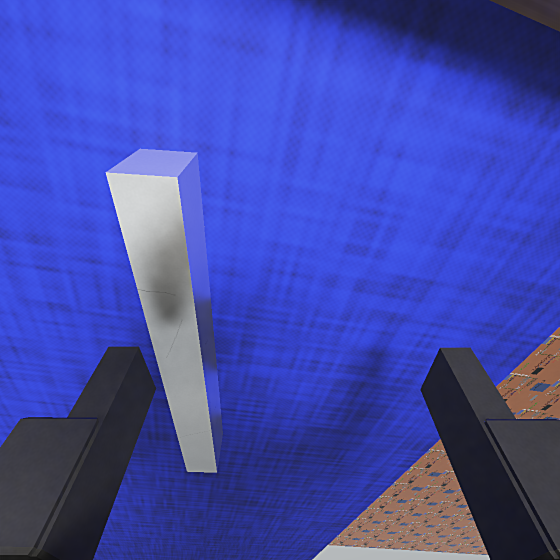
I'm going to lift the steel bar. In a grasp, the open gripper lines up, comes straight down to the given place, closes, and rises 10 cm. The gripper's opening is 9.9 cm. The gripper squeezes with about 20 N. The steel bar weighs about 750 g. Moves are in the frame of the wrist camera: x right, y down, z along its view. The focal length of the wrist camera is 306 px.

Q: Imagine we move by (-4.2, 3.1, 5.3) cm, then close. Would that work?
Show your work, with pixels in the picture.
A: Open fingertips: (112, 397) and (299, 398)
Their height above the table: 1.8 cm
Way in: clear.
The fingers overlap it by 0.8 cm from their tips.
Width at the pads: 1.9 cm
Once gripped, the pads press on it head-on.
Weight: about 750 g
Center of mass: (190, 361), 2.3 cm horizontally from the middle of where it's gripped
The pads can hold that.
Answer: Yes.
